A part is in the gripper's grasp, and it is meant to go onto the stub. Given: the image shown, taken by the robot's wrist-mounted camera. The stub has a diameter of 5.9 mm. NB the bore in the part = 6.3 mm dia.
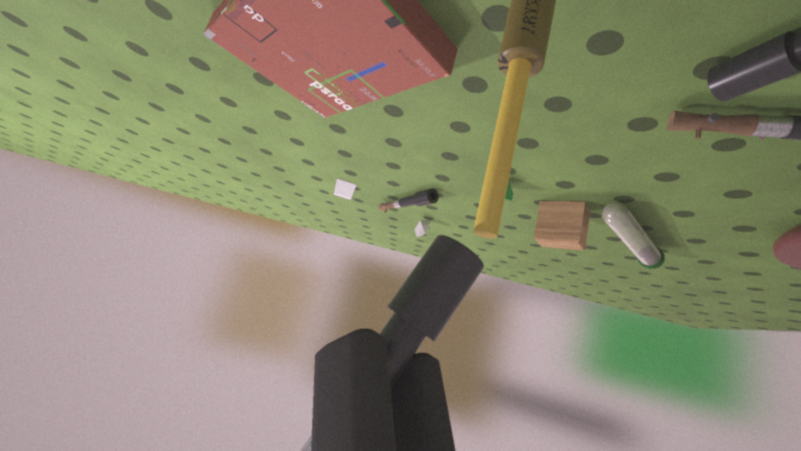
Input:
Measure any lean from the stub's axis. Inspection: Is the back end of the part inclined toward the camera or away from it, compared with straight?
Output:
The back end is inclined 3.5° toward the camera.
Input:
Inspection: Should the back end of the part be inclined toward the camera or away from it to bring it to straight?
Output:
The back end should be inclined 3.5° away from the camera.
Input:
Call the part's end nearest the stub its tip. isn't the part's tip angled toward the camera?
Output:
no
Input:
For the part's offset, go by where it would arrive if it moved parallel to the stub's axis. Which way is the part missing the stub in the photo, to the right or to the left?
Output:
It's missing it to the left.
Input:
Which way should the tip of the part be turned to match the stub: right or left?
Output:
Left
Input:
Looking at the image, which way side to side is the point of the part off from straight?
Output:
Right
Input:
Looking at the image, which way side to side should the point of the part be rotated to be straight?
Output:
Left
